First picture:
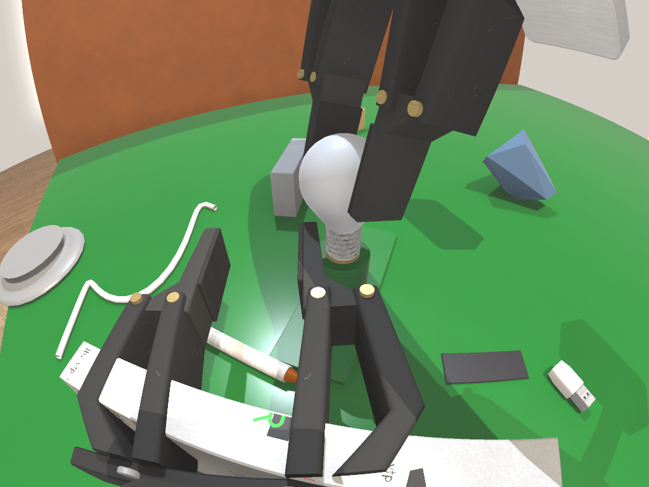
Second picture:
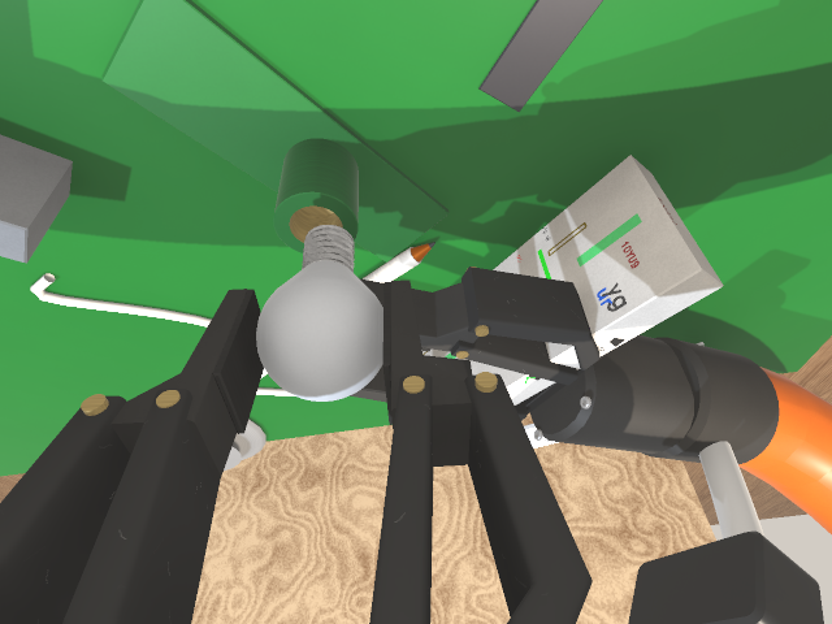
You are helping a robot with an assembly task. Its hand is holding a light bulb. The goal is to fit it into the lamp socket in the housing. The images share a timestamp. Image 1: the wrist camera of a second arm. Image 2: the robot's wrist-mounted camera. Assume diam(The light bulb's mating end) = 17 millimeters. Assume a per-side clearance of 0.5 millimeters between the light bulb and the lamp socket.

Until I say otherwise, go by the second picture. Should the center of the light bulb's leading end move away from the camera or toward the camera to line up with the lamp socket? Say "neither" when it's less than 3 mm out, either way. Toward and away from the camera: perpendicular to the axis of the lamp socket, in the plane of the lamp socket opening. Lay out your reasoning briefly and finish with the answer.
The second picture: leading end at [329, 241], lamp socket at [316, 227]
The first picture: leading end at [343, 250], lamp socket at [342, 252]
Let g be the gap along the axis, d the offset away from the second picture's camera, and s the offset to the right in the second picture
s ≈ 4.9 mm
In the second picture it looks 4.4 mm out along the axis: 0.66 g + 0.75 d - 0.02 s = 4.4
In the first picture it looks 1.0 mm out along the axis: 0.77 g - 0.18 d - 0.61 s = 1.0
Solving: g = 5.5 mm, d = 1.2 mm
Final answer: neither
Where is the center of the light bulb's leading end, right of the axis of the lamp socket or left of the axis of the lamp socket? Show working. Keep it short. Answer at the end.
Leading end at [329, 241], lamp socket at [316, 227]
Gap along the axis ≈ 5.4 mm
Pushed straight in, it lands at [330, 231]
Its miss has a component of 14.4 px right
Scale that way ≈ 2.96 px/mm
Offset = 14.4 / 2.96 = 4.9 mm
Final answer: Right
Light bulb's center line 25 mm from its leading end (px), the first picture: [343, 206]
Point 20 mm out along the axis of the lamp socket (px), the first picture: [343, 219]
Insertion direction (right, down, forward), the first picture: [0.00, 0.79, 0.62]
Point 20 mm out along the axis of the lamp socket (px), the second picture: [312, 269]
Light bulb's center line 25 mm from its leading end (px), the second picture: [326, 298]
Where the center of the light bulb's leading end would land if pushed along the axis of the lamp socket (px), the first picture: [342, 258]
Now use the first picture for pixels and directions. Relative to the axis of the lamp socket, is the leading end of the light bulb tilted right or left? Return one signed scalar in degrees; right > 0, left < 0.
1
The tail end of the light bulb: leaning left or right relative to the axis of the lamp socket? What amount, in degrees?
1° left
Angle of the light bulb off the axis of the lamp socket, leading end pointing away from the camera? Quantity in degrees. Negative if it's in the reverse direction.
1
